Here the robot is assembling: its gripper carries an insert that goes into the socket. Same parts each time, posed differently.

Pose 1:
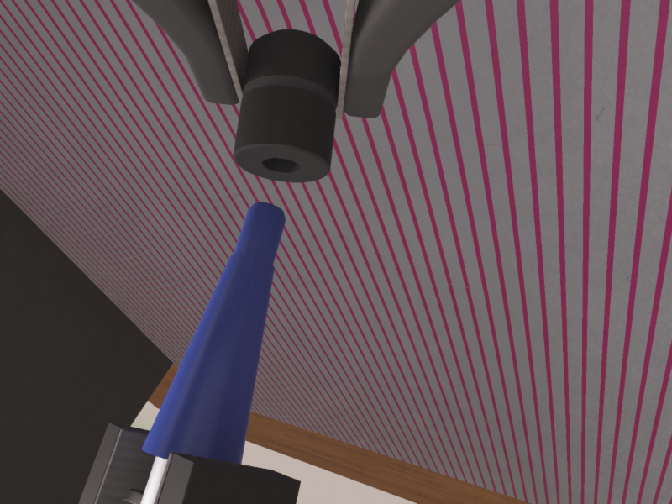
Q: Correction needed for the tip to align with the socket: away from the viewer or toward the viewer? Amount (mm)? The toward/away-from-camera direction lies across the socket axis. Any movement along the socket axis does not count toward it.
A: away, 0.8 mm

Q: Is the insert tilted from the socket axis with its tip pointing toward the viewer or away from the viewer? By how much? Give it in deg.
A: away, 5.4°
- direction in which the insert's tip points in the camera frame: [0.23, -0.92, 0.32]

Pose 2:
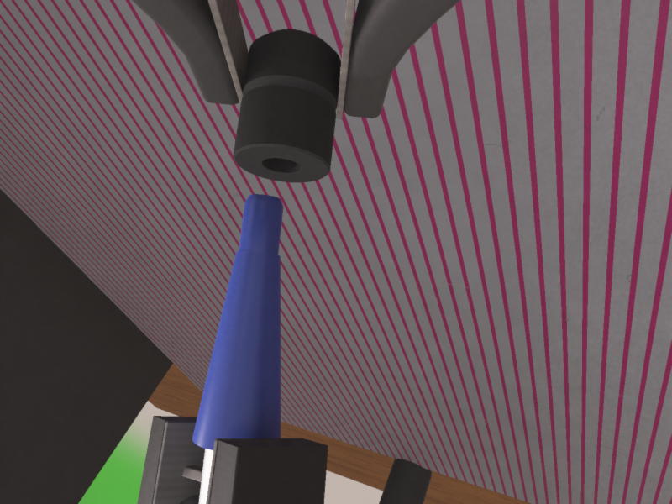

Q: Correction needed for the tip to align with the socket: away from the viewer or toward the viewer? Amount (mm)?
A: away, 0.1 mm

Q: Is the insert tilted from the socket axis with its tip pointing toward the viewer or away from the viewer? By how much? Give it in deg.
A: toward, 7.1°
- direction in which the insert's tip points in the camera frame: [0.10, -0.99, 0.09]

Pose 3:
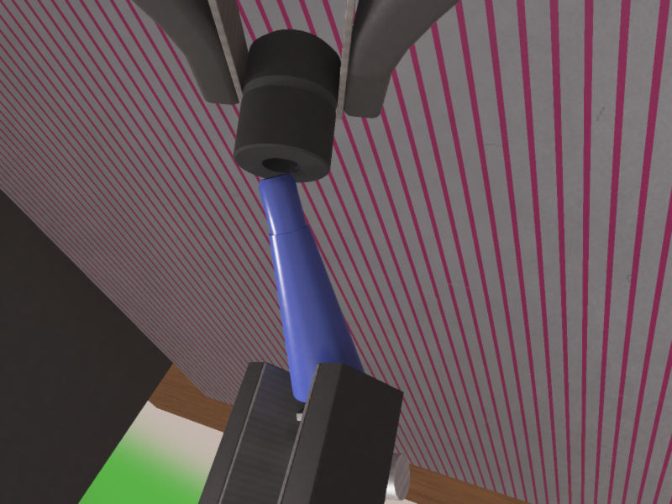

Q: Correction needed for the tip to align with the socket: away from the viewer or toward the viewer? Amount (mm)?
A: toward, 1.7 mm

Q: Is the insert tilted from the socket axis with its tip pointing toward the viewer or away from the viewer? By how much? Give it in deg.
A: toward, 22.4°
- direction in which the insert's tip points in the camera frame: [-0.23, -0.95, -0.21]

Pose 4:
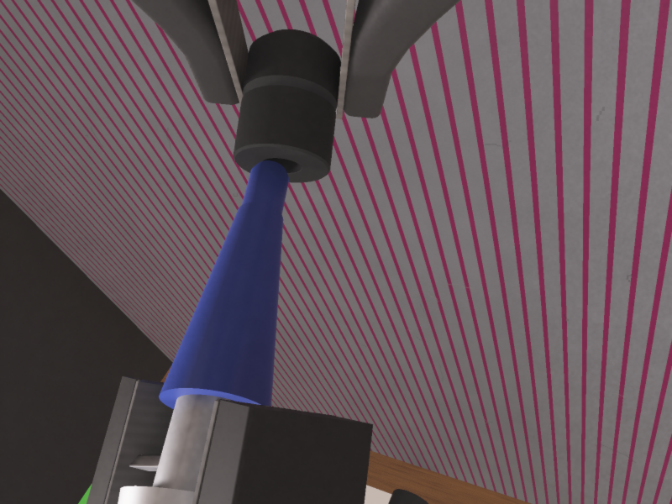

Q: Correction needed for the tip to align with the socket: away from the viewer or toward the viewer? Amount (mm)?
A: away, 1.3 mm

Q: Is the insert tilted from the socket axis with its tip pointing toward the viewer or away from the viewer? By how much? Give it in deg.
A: away, 20.2°
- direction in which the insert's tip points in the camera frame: [0.11, -0.83, 0.54]
